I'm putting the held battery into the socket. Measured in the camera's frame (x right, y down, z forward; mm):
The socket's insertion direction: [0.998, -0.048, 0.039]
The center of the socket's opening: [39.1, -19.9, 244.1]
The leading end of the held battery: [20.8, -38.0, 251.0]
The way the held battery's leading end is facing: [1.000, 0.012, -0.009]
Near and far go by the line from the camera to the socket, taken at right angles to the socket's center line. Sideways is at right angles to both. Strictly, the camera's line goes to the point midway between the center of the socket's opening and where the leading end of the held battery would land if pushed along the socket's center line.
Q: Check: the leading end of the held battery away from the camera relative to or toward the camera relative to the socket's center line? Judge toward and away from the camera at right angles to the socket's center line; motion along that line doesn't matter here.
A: away
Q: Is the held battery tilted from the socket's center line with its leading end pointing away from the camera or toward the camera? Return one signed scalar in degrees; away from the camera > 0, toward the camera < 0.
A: -3
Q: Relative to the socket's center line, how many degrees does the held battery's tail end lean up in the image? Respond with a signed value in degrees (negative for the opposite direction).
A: 3
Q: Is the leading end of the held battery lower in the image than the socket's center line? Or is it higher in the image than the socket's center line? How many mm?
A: 18.0 mm higher
